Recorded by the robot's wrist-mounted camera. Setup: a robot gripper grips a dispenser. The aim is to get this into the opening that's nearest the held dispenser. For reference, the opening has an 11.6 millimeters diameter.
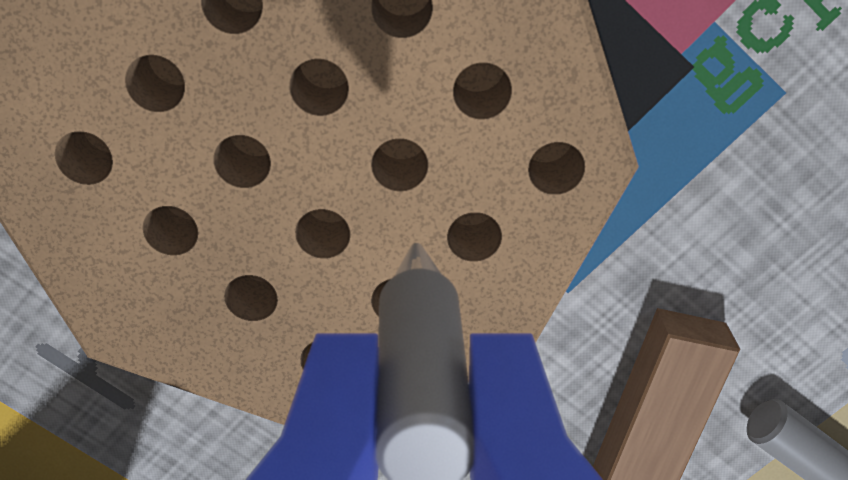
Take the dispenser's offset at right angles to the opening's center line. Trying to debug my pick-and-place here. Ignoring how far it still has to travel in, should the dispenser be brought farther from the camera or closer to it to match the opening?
Closer

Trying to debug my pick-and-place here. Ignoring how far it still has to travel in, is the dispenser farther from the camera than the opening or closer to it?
Farther

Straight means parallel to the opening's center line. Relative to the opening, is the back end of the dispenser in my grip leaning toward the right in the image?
Yes

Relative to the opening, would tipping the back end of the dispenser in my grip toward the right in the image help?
No

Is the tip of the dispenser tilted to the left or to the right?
The tip is tilted to the left.

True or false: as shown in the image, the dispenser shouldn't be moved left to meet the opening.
False

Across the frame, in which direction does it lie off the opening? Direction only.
right
